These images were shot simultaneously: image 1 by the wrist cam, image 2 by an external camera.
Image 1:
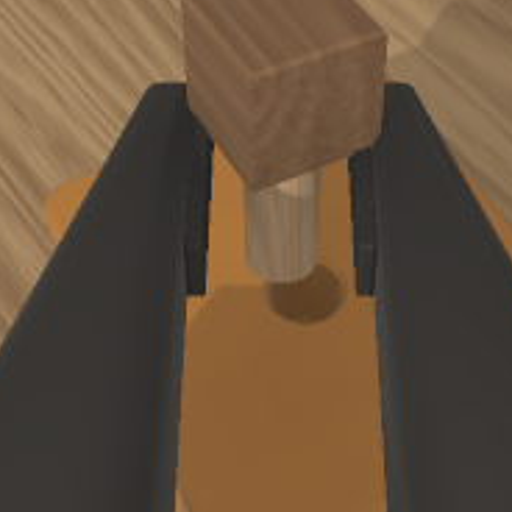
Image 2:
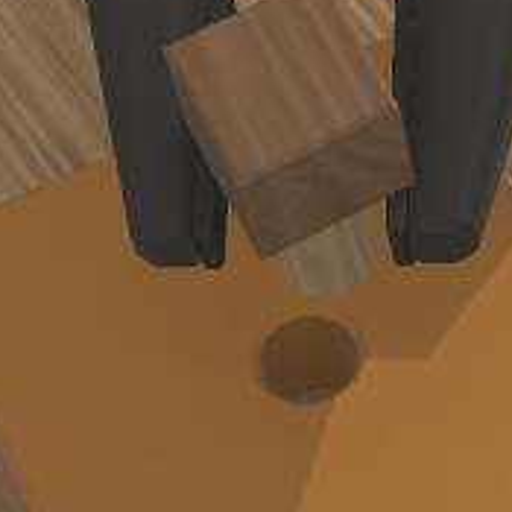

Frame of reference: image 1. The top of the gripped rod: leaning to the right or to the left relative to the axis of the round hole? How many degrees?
1 degree right

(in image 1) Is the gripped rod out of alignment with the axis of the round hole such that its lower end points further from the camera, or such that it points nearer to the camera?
nearer

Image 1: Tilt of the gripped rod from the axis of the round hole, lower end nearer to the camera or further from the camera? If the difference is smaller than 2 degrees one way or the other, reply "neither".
nearer

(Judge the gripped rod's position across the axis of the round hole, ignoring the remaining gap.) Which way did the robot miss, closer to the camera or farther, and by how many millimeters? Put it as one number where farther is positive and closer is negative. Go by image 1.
-3 mm

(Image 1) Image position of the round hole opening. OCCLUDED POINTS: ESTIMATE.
(305, 288)

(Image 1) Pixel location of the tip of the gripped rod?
(282, 255)

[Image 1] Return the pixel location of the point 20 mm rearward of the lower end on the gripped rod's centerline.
(282, 129)

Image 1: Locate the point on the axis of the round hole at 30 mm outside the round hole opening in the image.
(305, 134)

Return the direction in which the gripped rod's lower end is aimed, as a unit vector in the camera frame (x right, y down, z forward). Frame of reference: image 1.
[0.00, 0.74, 0.67]

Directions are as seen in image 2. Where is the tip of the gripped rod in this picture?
(328, 254)

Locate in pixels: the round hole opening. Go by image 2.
(308, 355)

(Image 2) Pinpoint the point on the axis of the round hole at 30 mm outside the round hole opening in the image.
(275, 181)

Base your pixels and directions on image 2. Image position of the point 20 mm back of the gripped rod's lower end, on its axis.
(302, 157)

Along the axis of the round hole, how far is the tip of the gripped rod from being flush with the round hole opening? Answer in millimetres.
12 mm

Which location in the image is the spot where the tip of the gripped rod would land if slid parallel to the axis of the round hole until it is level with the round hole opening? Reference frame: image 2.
(340, 323)

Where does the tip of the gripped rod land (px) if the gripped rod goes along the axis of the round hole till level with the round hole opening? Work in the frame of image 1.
(283, 311)
